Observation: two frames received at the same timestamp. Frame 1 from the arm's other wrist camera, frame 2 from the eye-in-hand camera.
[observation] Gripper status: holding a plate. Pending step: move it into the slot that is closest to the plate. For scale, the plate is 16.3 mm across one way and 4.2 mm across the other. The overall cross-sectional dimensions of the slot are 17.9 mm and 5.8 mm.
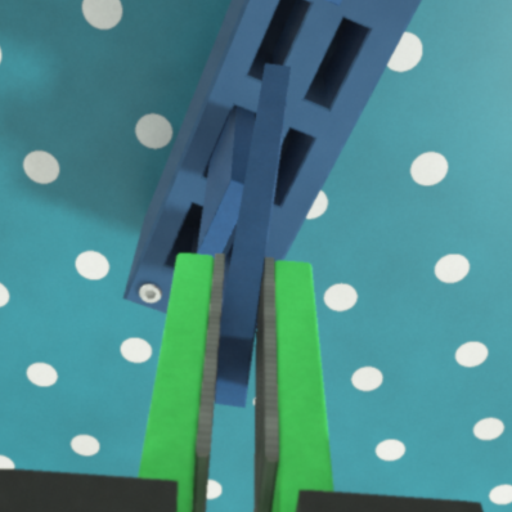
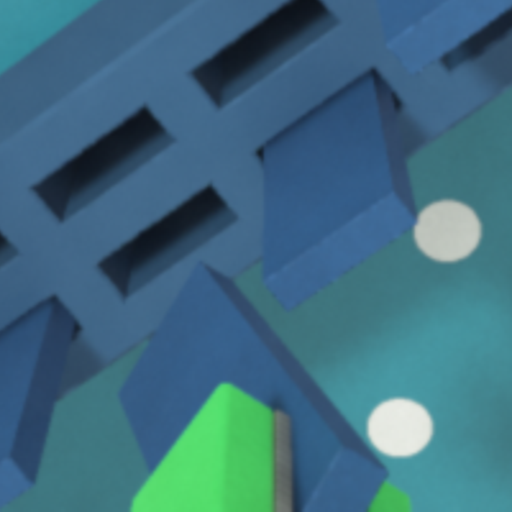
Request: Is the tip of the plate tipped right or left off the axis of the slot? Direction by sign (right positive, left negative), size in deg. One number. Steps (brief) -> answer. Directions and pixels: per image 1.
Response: Tip at (273, 104)
50 mm back along its center line: (237, 344)
If it were straight, that would be at (278, 256)
The difference has a component of 48.2 px left
At about 8.08 px/mm, that's 48.2 / 8.08 = 6.0 mm
Its back end leans asin(6.0 / 50) = 7° that way, so its tip points right
So: +7
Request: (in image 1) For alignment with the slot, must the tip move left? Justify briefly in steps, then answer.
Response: Tip at (273, 104), slot at (278, 40)
Gap along the axis ≈ 26.7 mm
Pushed straight in, it lands at (272, 56)
Its miss has a component of 6.6 px left
Scale that way ≈ 5.05 px/mm
Offset = 6.6 / 5.05 = 1.3 mm
So: no
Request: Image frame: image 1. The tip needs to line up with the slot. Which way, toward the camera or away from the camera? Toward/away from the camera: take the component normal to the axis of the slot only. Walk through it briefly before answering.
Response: Image 1: tip at (273, 104), slot at (278, 40)
Image 2: tip at (174, 336), slot at (167, 243)
Let g be the gap along the axis, d the offset away from image 1's camera, and s the offset to the right in image 1
s ≈ -1.3 mm
In image 1 it looks 10.4 mm out along the axis: 0.28 g + 0.96 d + 0.01 s = 10.4
In image 2 it looks 9.3 mm out along the axis: 0.44 g - 0.86 d - 0.27 s = 9.3
Solving: g = 26.5 mm, d = 3.1 mm
So: toward
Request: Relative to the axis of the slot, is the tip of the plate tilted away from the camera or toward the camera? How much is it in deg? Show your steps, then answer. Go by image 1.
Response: Tip at (273, 104)
50 mm back along its center line: (237, 344)
If it were straight, that would be at (278, 256)
The difference has a component of 97.0 px away from the camera
At about 6.65 px/mm, that's 97.0 / 6.65 = 14.6 mm
Its back end leans asin(14.6 / 50) = 17° that way, so its tip points toward the camera
So: toward, 17°
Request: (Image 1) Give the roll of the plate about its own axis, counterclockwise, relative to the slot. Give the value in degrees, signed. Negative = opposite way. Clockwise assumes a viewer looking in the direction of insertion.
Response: +19
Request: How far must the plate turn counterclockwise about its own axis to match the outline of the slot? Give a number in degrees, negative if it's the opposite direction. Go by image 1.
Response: -19
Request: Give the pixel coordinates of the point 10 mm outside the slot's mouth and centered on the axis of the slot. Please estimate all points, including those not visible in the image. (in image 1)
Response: (279, 55)
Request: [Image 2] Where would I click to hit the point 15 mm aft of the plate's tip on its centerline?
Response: (201, 381)
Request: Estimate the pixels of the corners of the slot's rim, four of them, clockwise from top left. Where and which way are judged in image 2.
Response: (96, 266), (210, 185), (239, 220), (125, 300)
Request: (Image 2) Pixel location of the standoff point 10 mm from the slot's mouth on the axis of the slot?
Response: (161, 281)
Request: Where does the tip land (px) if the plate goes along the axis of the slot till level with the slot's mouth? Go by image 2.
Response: (188, 226)
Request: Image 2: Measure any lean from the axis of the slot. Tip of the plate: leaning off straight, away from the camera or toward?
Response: Away
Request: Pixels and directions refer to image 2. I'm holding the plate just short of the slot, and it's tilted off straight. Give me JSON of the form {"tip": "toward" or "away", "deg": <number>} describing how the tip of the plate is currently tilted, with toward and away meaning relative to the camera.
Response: {"tip": "away", "deg": 14}
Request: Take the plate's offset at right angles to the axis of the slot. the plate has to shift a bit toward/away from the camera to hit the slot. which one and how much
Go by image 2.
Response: away, 2.6 mm
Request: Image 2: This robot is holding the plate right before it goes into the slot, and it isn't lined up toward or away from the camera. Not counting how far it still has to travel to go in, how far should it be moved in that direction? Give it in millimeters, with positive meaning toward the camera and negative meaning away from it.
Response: -2.6 mm
